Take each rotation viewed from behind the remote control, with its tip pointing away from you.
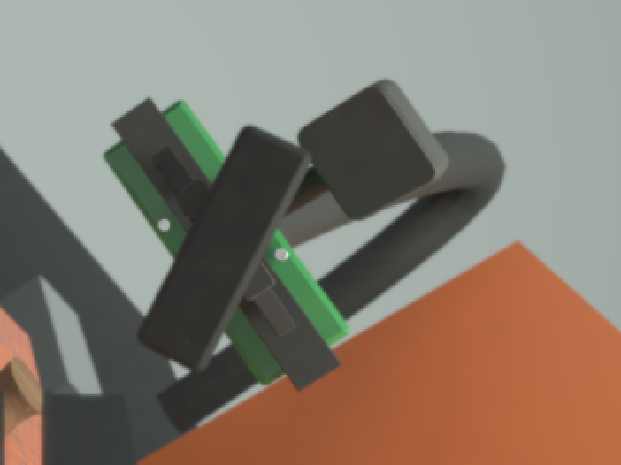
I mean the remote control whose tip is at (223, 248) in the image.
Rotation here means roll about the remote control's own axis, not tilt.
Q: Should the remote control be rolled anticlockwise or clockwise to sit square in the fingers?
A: Anticlockwise
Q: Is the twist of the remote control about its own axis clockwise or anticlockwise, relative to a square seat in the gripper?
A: Clockwise
